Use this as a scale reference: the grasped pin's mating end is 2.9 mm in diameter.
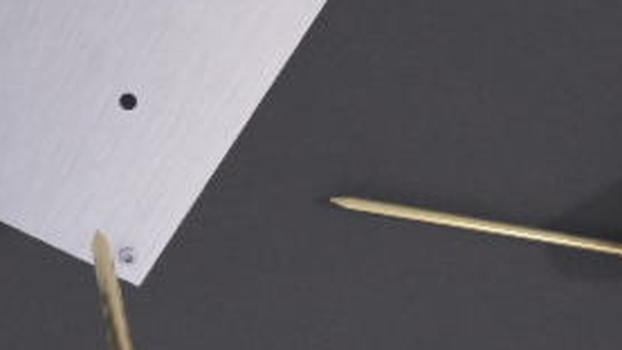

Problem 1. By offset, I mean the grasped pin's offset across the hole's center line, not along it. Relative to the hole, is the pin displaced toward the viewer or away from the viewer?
Toward the viewer
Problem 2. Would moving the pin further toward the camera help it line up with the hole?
No
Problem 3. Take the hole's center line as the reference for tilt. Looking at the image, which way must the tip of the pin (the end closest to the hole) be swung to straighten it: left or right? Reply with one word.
right
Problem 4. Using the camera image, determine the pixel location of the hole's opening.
[127, 101]
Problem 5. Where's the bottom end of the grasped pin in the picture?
[97, 230]
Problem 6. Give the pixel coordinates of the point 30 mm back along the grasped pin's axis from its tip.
[120, 343]
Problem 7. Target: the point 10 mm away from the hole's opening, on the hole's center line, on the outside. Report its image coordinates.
[126, 125]
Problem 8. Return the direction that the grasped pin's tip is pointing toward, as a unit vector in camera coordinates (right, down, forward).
[-0.13, -0.62, 0.78]
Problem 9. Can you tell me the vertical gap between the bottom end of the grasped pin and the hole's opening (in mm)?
51.1 mm
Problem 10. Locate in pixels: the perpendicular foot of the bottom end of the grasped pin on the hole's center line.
[121, 241]
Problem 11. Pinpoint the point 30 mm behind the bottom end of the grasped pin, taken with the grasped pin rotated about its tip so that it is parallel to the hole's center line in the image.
[88, 344]
